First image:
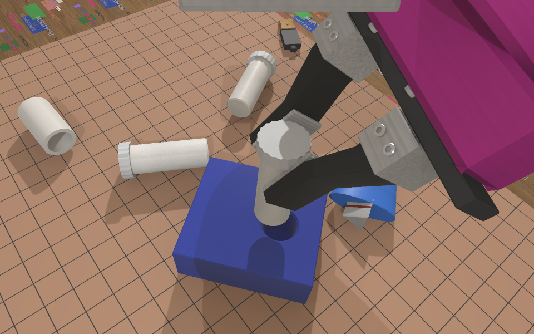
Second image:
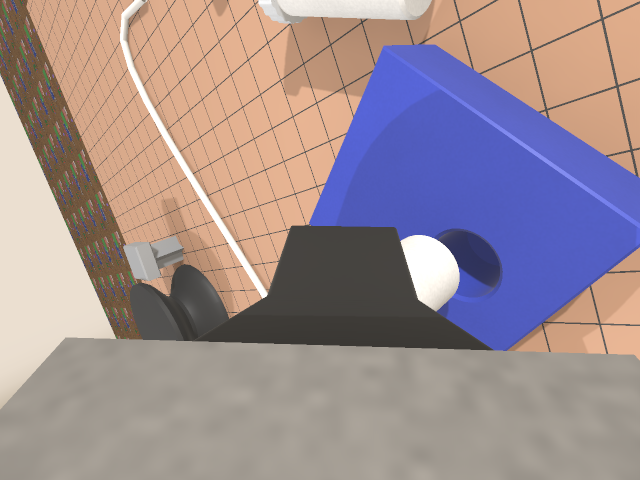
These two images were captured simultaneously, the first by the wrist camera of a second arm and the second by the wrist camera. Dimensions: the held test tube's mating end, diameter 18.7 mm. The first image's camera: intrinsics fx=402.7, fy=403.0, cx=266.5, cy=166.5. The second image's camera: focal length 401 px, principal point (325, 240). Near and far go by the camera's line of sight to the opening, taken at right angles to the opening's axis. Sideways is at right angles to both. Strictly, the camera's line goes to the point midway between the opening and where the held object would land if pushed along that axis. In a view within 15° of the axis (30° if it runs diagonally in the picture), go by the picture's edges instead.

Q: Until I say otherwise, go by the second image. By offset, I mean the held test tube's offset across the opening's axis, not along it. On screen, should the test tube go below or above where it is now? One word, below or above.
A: below
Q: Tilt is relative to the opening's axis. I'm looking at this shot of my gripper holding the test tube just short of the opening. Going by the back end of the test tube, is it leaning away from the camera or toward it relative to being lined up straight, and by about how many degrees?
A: Toward the camera, 4°
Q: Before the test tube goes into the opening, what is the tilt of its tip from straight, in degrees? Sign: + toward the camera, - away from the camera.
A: -4°
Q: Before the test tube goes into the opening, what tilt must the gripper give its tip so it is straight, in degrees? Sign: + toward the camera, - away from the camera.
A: +4°
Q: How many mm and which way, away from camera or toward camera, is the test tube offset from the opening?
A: 1.0 mm away from the camera.
